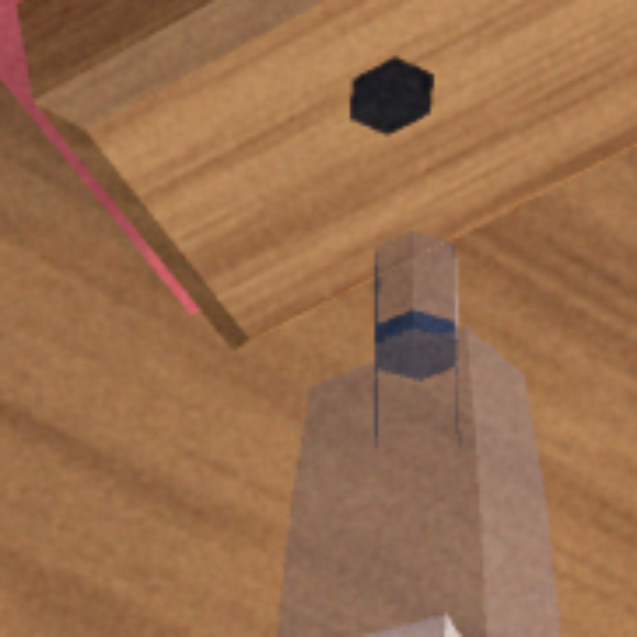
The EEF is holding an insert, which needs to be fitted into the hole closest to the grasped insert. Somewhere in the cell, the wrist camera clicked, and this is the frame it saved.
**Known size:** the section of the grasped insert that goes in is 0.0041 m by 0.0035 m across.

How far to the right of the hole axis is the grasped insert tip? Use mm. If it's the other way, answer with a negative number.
-1.1
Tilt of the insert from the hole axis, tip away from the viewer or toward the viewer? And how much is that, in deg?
10 deg toward
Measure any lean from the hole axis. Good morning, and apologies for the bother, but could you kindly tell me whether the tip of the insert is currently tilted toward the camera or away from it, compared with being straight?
Toward
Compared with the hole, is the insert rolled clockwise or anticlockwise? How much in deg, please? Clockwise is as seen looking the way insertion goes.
11 deg anticlockwise
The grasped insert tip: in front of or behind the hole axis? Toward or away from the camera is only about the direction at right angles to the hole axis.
in front
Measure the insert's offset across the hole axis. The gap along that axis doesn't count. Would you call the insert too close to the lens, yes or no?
Yes
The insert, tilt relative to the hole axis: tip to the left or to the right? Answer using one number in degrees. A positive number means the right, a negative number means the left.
14
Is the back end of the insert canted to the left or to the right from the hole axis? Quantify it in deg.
14 deg left
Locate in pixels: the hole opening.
(391, 96)
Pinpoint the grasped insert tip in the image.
(416, 257)
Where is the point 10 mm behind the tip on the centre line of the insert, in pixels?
(417, 450)
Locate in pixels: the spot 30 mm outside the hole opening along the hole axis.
(540, 563)
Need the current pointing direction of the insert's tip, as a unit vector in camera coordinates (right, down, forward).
[-0.01, -0.91, 0.42]
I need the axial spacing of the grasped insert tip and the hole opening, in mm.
11.6
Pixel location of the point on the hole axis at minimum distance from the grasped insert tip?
(443, 259)
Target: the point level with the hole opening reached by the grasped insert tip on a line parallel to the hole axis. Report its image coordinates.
(366, 94)
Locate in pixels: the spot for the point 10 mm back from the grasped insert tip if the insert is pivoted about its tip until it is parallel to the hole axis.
(464, 415)
